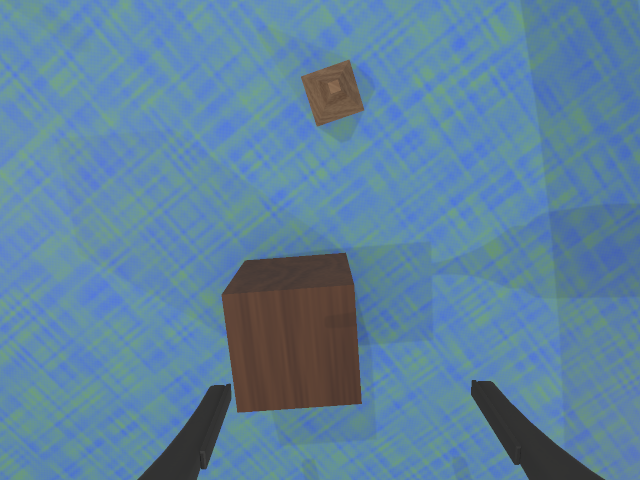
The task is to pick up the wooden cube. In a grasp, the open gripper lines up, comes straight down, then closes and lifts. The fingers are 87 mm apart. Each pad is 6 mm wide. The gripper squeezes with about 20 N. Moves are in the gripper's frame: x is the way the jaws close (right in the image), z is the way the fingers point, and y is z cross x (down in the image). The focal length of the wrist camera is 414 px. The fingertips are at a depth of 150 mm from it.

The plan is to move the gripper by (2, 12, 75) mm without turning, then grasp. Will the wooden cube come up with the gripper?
No.
